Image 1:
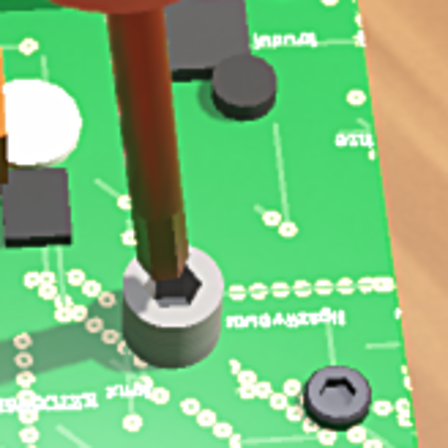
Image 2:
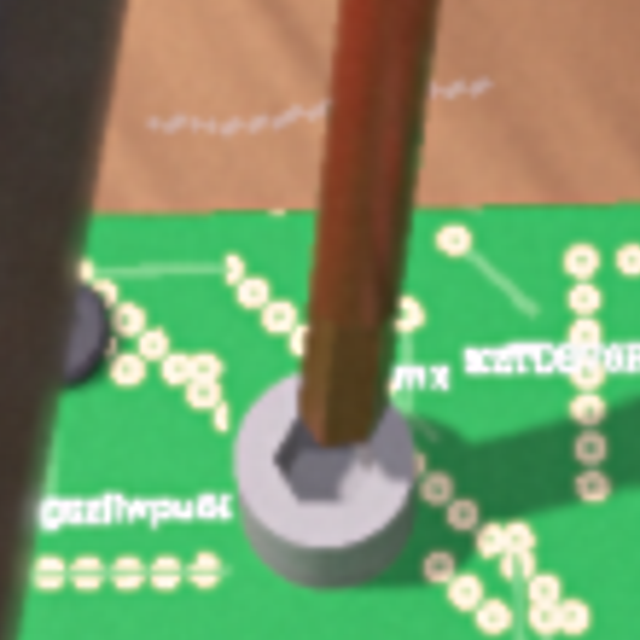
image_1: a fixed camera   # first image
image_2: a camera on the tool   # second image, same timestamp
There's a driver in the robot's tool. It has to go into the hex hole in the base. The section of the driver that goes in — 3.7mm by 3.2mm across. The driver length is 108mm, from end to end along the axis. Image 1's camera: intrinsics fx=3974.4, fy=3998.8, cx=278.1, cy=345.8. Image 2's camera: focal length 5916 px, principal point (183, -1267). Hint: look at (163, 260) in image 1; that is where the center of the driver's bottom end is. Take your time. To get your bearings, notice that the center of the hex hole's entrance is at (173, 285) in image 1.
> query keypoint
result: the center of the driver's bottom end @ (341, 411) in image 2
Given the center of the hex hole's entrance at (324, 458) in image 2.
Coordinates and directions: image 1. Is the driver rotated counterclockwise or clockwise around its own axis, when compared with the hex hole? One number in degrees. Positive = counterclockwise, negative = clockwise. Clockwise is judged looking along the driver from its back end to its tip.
2

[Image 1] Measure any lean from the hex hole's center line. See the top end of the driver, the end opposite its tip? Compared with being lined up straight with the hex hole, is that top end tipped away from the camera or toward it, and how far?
Toward the camera, 9 degrees.

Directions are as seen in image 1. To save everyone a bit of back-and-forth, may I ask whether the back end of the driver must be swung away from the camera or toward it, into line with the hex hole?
Away

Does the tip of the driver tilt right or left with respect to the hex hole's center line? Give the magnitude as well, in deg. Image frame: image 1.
Right, 4°

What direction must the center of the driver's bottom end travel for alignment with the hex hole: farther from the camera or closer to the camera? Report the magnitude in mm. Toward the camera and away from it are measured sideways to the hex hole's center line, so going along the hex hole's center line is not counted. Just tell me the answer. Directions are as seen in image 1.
Farther, 1 mm

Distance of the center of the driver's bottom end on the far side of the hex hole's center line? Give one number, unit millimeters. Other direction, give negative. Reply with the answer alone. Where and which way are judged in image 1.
-1
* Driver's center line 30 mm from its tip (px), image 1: (139, 57)
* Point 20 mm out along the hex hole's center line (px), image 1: (179, 118)
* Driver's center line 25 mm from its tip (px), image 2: (380, 81)
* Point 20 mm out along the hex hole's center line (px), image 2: (310, 277)
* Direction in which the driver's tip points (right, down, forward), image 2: [-0.04, 0.69, 0.72]
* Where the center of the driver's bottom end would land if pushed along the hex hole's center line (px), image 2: (344, 445)
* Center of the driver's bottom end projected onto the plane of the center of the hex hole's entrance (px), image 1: (162, 291)

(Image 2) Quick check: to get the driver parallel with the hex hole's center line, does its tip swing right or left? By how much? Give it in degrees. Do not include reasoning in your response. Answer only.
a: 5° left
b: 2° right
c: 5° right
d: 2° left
c

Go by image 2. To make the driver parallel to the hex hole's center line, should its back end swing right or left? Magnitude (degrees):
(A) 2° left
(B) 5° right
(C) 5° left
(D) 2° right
C
